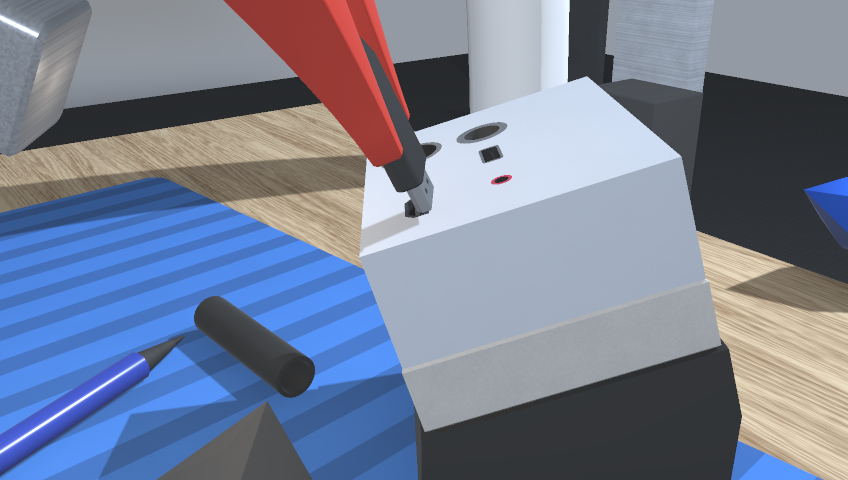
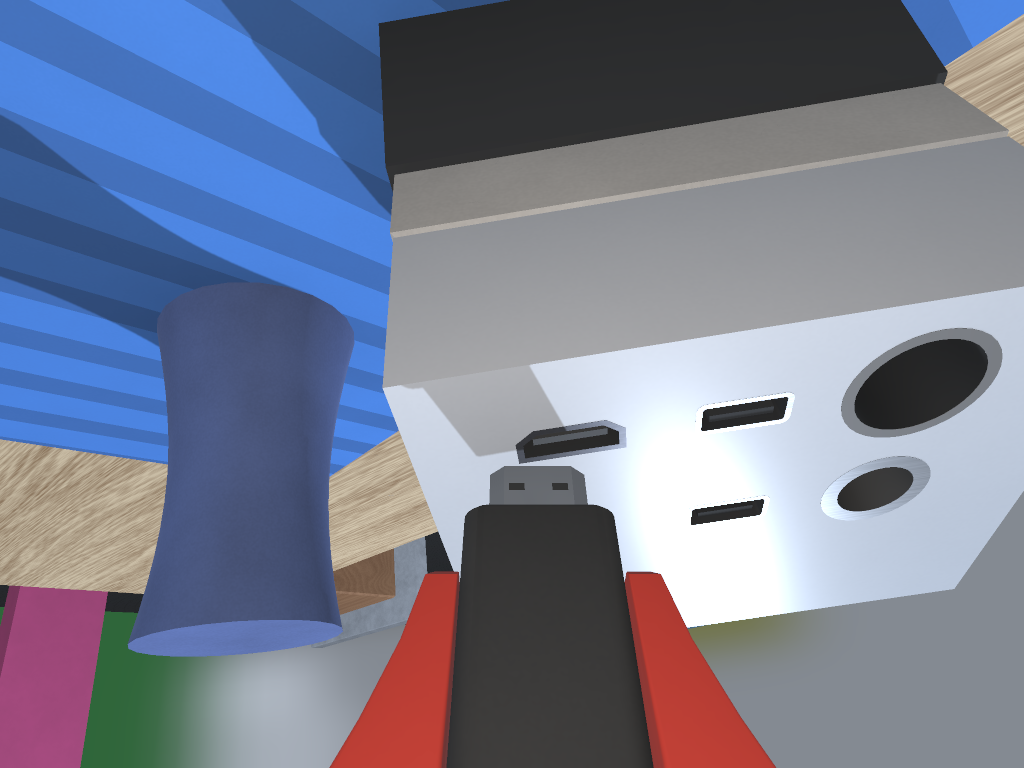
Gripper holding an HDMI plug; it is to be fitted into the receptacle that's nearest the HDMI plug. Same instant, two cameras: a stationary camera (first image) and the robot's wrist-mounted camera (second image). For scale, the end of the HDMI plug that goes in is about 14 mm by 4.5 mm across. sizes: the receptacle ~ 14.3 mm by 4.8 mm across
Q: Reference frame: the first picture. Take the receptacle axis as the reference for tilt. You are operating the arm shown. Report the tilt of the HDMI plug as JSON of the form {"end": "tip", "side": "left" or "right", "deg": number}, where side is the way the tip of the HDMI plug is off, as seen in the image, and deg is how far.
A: {"end": "tip", "side": "right", "deg": 7.5}

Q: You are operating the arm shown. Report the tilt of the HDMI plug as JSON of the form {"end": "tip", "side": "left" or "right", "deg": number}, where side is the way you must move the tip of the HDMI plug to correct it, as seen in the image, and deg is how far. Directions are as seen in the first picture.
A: {"end": "tip", "side": "left", "deg": 7.5}

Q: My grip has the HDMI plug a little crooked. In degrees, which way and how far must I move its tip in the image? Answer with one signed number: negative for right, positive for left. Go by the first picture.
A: 7.5°

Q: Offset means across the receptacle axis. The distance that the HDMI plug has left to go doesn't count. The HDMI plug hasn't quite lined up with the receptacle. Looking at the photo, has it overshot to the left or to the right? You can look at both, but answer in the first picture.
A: It has overshot to the right.

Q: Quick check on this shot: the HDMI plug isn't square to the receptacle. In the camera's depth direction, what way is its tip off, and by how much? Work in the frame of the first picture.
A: Away from the camera, 3.6°

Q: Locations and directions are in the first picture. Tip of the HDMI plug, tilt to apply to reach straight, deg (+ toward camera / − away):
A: 3.6°

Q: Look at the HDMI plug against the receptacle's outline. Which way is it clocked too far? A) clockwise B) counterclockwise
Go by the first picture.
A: A

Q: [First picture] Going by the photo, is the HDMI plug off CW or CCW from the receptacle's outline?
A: It's off 7.9° CW.

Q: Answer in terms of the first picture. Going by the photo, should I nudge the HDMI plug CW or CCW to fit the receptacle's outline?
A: Nudge it 7.9° CCW.

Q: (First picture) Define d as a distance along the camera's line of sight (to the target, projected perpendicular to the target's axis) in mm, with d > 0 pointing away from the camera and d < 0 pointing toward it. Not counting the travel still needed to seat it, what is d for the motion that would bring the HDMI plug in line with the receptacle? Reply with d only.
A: 6.0
